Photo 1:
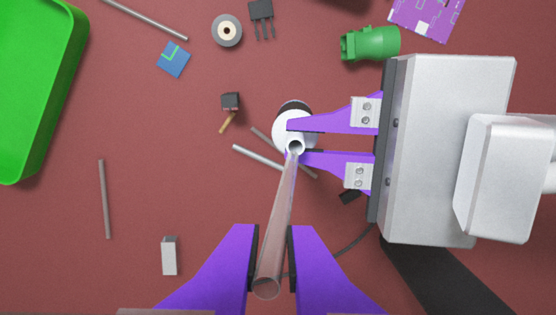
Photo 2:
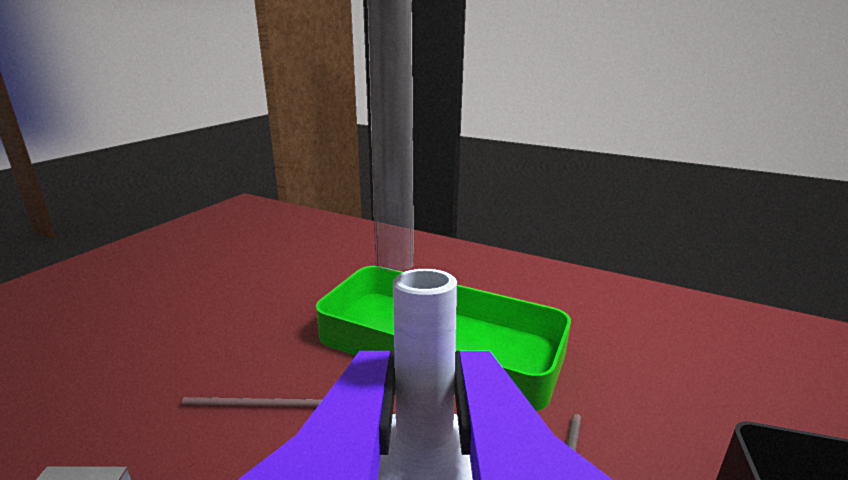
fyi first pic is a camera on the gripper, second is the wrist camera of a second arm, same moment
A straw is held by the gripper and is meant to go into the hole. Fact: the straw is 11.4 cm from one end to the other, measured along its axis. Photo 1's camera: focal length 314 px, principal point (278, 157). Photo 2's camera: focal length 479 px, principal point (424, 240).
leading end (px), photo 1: (293, 156)
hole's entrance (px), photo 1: (295, 146)
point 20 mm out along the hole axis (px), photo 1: (295, 155)
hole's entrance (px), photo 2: (424, 279)
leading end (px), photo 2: (394, 265)
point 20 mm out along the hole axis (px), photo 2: (424, 163)
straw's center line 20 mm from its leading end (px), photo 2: (392, 148)
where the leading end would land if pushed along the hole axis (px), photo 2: (394, 277)
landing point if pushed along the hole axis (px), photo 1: (293, 155)
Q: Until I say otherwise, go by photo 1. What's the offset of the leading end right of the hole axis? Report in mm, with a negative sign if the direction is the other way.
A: -1.3
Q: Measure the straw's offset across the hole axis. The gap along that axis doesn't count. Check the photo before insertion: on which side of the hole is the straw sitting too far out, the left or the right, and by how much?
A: The left, 1.3 mm
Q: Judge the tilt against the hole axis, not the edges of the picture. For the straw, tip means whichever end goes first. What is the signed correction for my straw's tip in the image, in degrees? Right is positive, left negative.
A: -3°
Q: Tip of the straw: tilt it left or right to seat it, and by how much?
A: Left by 3°
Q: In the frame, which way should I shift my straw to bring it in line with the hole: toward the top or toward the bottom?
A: top
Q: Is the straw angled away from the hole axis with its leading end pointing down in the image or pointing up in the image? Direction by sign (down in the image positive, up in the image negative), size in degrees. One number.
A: 0
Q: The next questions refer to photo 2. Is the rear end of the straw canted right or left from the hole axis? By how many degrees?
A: 0 degrees
